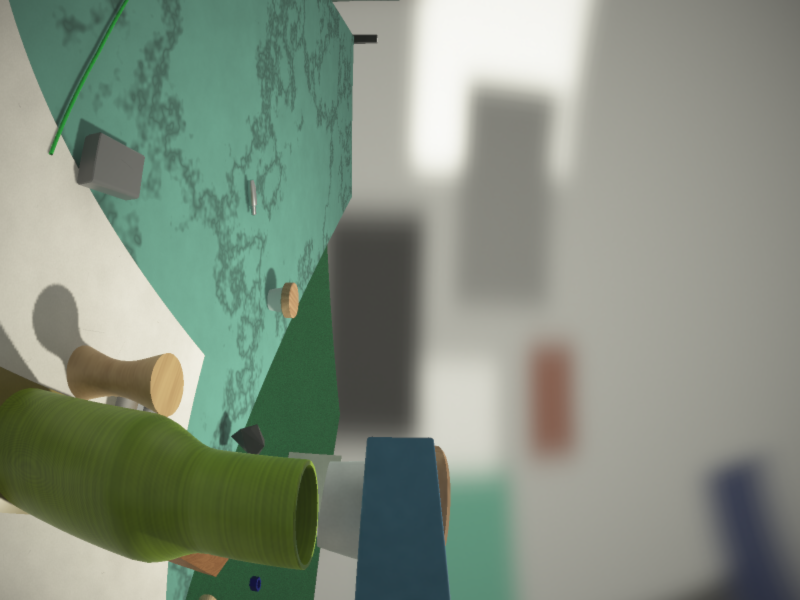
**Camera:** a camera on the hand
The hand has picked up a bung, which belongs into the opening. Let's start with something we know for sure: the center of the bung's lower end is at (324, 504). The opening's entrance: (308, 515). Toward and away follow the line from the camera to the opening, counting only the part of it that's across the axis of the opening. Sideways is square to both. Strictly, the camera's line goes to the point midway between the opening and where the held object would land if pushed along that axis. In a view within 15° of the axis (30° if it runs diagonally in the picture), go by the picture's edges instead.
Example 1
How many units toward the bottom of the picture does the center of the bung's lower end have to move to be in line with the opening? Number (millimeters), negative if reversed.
3.7
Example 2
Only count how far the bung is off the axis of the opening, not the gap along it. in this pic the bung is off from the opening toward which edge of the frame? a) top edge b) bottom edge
a
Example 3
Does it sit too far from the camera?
No.
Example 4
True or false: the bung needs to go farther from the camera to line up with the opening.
True
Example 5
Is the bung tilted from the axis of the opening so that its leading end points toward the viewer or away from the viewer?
toward
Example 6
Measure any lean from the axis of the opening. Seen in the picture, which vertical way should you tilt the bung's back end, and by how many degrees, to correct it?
Up, 6°
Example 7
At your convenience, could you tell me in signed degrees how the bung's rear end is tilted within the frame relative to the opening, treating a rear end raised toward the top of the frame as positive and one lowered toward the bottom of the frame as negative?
-6°
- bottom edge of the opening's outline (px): (306, 564)
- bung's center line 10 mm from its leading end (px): (358, 509)
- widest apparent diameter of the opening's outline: 100 px
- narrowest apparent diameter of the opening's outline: 21 px
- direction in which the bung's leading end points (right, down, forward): [-0.98, -0.16, -0.07]
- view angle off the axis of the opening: 78 degrees
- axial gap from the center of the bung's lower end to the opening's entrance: 5.7 mm
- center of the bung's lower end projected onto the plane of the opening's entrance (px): (304, 502)
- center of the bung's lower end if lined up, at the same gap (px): (326, 516)
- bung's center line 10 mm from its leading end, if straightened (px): (358, 506)
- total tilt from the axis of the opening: 8 degrees
